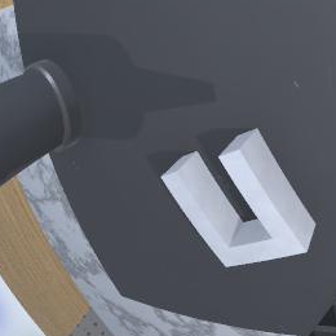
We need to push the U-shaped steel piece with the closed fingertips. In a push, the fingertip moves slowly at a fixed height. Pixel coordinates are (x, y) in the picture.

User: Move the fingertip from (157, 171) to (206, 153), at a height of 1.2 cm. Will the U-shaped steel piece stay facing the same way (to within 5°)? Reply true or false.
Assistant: false
